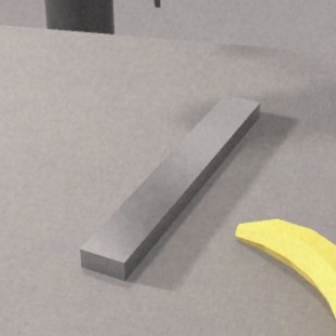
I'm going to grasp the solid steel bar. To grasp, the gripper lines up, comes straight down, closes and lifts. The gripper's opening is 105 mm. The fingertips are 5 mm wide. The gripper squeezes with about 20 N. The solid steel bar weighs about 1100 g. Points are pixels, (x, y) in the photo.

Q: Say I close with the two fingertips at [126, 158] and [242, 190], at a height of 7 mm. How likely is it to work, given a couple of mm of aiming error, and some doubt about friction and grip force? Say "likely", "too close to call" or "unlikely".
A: likely
